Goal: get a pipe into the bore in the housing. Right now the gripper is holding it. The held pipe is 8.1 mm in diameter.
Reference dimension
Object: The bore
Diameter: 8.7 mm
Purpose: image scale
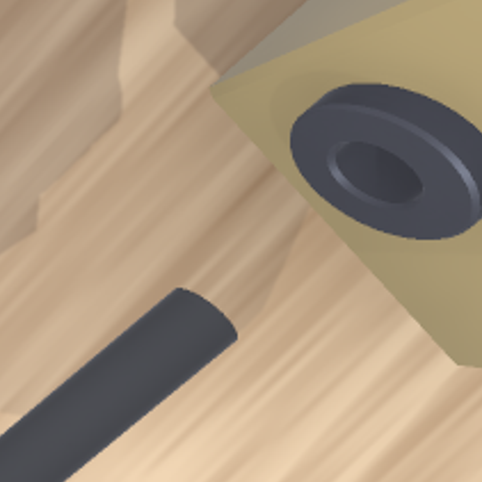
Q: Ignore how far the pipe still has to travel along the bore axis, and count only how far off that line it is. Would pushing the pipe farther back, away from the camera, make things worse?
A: Yes
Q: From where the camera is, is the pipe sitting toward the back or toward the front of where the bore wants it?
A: back
